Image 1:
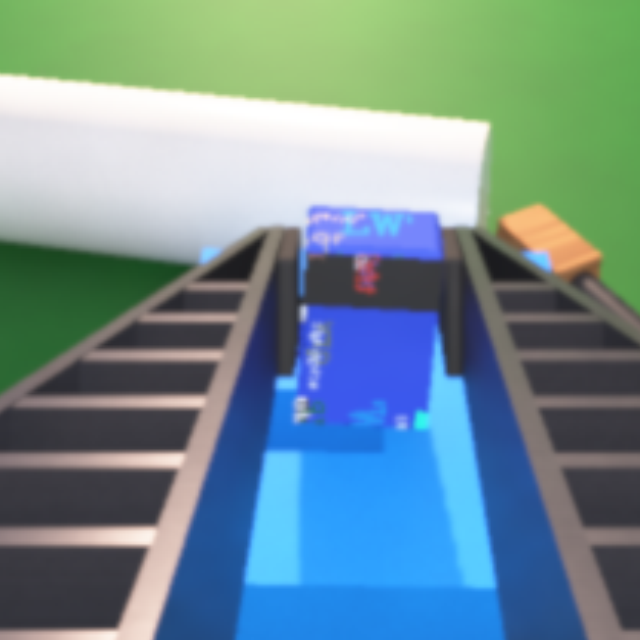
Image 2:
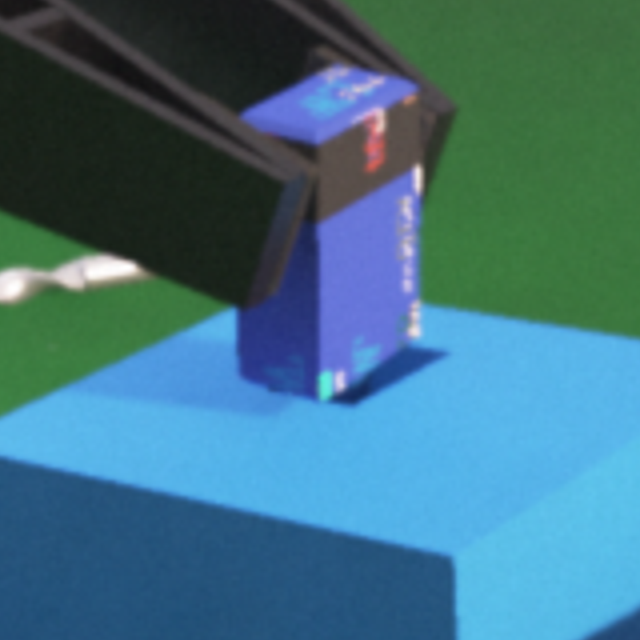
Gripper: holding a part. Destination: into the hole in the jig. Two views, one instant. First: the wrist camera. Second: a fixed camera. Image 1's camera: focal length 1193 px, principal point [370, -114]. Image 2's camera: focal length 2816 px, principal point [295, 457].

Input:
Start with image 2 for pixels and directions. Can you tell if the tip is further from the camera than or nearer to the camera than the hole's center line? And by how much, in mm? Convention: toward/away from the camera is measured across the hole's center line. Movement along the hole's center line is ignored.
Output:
5 mm nearer

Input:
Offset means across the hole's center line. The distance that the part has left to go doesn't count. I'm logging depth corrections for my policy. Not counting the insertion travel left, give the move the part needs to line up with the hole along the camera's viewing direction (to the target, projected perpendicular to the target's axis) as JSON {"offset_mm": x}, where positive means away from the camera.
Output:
{"offset_mm": 5}

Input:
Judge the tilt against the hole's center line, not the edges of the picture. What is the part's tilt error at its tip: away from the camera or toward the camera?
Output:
The tip is off by 6.3° away from the camera.
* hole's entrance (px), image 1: [318, 419]
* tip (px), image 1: [360, 403]
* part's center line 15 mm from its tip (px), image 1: [368, 307]
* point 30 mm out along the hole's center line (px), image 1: [314, 238]
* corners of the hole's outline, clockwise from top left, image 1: [256, 388], [385, 389], [384, 453], [247, 451]
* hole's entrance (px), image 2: [360, 371]
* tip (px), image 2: [329, 363]
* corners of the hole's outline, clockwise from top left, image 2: [265, 390], [367, 337], [453, 352], [352, 407]
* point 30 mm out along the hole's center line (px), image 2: [344, 70]
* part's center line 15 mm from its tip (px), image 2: [327, 218]
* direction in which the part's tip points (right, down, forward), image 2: [0.02, 0.89, 0.46]
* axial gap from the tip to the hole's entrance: 3 mm
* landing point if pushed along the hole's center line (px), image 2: [330, 389]
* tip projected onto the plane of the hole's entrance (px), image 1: [360, 417]

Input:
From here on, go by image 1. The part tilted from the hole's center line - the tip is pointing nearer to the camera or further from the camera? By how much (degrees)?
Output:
5.4° nearer

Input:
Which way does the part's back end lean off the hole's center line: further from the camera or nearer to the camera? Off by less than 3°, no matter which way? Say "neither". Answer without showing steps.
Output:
further
